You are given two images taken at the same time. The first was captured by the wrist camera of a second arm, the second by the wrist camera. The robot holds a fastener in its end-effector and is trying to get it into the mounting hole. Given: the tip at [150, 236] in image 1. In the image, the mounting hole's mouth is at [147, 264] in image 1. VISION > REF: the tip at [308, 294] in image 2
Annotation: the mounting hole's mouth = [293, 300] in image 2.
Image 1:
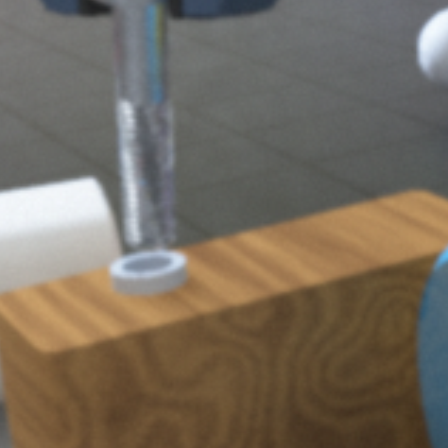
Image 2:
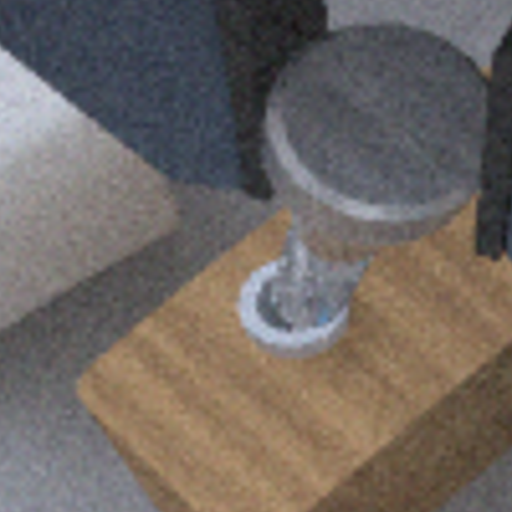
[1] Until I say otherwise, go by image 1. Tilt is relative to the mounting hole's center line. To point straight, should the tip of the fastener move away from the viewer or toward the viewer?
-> toward
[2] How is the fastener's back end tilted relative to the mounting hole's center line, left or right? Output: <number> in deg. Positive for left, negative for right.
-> -4
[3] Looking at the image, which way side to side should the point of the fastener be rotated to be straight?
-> Right
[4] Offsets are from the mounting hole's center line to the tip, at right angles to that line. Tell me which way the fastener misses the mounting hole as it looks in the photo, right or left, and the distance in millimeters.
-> Right, 1.0 millimeters
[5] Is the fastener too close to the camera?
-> Yes.
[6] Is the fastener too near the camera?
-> Yes
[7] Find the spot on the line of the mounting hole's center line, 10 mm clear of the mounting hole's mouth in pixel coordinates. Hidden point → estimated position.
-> [139, 203]
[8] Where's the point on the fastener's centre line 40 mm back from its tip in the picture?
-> [139, 9]
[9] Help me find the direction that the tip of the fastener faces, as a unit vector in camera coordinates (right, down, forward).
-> [0.04, 0.82, 0.58]
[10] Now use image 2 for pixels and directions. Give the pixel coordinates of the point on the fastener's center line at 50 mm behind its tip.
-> [385, 121]
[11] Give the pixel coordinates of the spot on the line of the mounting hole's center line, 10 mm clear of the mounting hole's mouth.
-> [281, 253]
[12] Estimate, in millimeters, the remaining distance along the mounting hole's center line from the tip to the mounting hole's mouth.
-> 5.4 mm
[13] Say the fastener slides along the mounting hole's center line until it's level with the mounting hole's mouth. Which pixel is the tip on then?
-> [314, 318]
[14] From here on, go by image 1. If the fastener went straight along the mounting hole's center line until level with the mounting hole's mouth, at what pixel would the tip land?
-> [155, 269]
